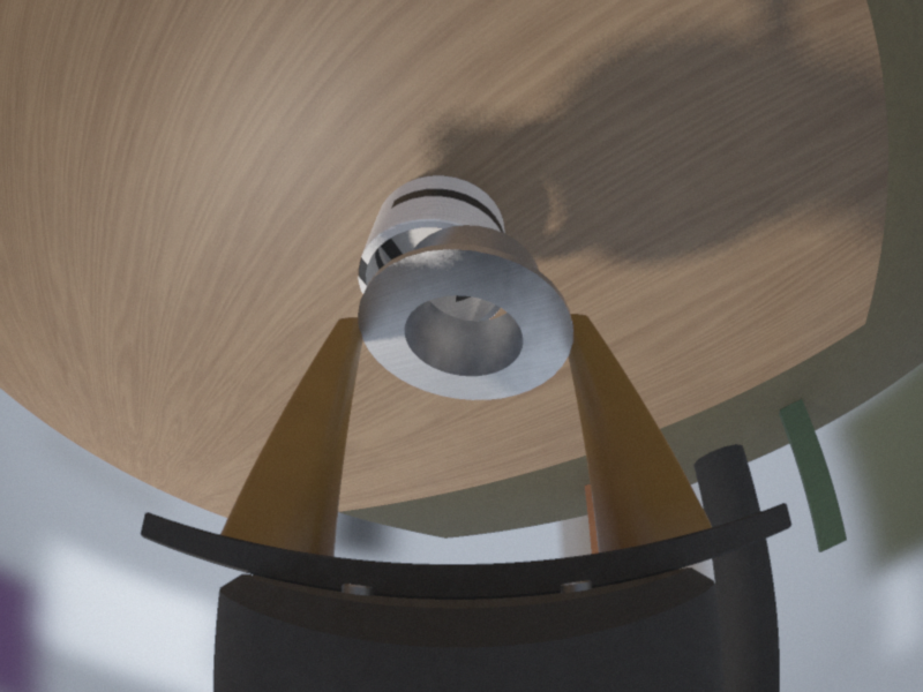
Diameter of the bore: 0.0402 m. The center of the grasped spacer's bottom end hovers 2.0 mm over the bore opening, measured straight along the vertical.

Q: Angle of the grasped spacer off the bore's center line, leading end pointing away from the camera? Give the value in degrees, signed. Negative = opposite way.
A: 1
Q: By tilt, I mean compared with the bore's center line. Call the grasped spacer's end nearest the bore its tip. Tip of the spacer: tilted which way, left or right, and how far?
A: 5° to the right
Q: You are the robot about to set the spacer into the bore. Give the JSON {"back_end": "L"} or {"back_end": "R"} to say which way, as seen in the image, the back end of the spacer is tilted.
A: {"back_end": "L"}
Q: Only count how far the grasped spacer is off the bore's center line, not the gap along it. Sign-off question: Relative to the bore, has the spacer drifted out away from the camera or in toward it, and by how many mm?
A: In toward the camera, 3.1 mm
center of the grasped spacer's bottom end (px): (471, 284)
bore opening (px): (433, 285)
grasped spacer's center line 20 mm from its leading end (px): (463, 336)
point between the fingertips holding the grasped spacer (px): (463, 320)
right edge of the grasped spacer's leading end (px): (539, 294)
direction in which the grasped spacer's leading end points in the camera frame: [0.12, -0.74, 0.66]
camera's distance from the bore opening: 10.7 cm
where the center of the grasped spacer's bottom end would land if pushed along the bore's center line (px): (471, 280)
